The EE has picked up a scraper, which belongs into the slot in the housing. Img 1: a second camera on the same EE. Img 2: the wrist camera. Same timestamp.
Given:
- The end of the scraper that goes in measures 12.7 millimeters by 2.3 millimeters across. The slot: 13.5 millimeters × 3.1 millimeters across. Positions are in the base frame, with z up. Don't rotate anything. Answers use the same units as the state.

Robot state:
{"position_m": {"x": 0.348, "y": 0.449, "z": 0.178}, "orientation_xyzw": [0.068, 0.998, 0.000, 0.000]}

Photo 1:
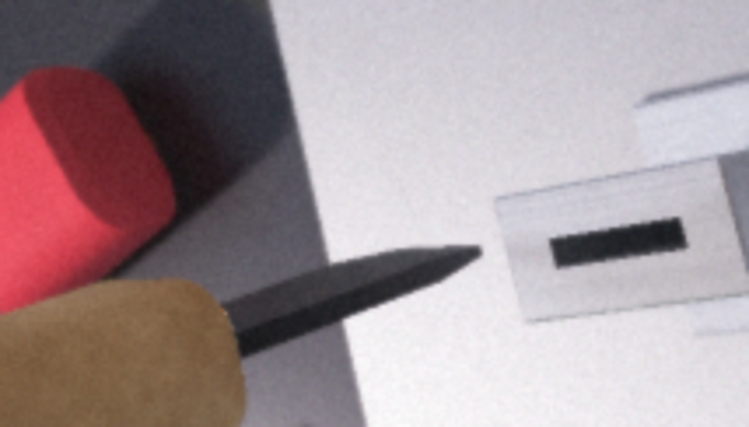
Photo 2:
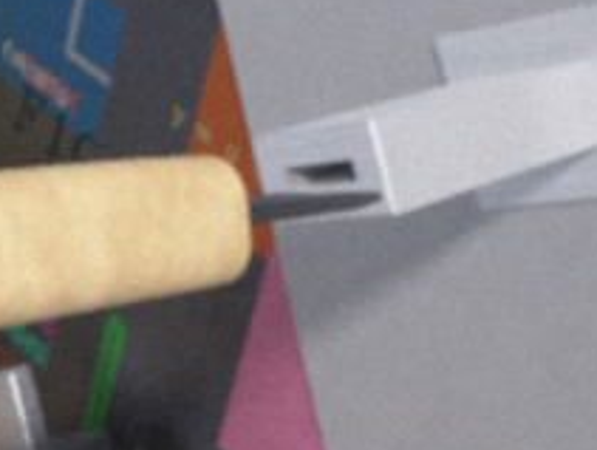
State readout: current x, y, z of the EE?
{"x": 0.348, "y": 0.449, "z": 0.178}
